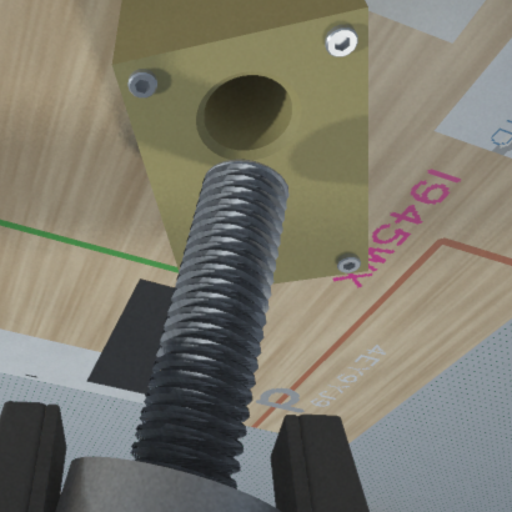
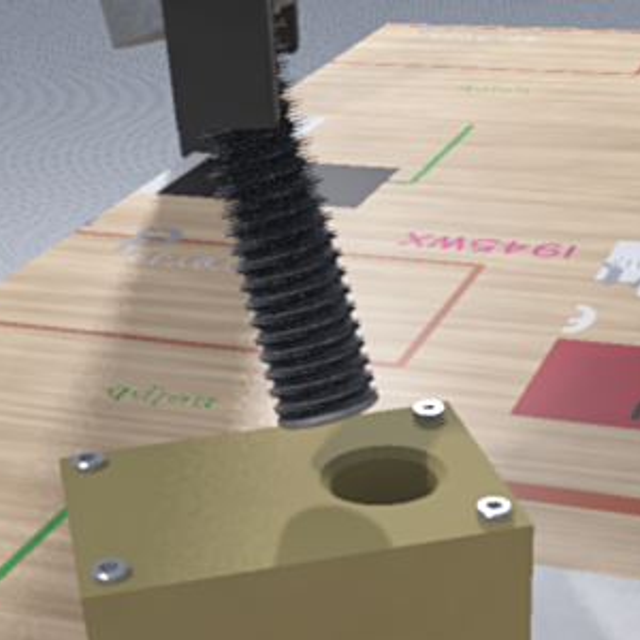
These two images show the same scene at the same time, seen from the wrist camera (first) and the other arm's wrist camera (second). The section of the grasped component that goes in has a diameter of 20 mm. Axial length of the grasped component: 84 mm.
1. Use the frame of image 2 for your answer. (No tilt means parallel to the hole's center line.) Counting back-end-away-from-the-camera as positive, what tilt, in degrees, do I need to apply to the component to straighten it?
-13 degrees
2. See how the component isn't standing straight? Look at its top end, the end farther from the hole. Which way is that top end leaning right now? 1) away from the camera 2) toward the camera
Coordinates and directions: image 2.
1
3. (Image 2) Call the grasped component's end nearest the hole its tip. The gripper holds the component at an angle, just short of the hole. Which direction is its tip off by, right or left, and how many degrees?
Right, 12 degrees
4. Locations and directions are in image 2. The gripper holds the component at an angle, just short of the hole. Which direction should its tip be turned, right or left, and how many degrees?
Left, 12 degrees
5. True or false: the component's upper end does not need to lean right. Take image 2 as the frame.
false
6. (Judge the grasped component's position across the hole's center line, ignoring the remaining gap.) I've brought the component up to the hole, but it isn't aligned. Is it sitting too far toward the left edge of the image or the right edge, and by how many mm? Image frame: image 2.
The left edge, 9.4 mm
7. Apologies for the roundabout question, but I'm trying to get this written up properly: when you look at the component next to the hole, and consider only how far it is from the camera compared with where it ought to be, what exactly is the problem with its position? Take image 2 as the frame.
It's too far from the camera
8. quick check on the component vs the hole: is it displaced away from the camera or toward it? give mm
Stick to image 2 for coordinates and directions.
away from the camera, 0.8 mm
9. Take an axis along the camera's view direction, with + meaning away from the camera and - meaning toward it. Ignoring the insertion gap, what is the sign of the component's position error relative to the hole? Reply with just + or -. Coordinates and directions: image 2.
+
